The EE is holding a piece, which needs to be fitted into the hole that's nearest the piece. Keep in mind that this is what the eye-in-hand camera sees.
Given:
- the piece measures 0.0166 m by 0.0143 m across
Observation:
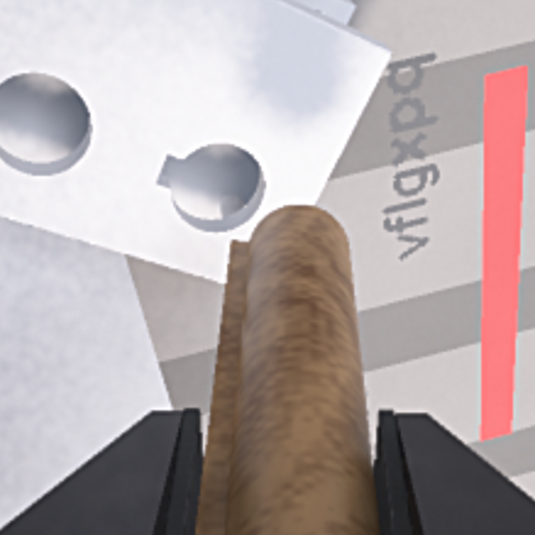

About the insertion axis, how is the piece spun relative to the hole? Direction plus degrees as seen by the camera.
CCW 25°
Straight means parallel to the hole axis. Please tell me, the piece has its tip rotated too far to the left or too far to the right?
Too far to the right.
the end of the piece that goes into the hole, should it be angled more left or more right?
left
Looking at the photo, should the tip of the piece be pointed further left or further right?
It should be pointed further left.
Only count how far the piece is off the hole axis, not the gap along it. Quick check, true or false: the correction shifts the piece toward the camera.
False
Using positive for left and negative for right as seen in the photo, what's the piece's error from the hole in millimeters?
-7.6 mm
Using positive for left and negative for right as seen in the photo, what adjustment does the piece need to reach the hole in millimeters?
+7.6 mm
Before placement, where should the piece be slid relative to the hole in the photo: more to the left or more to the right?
It should be slid more to the left.
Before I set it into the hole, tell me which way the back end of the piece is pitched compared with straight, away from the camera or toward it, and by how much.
Toward the camera by 11°
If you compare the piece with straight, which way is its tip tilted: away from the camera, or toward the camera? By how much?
Away from the camera, 11 degrees
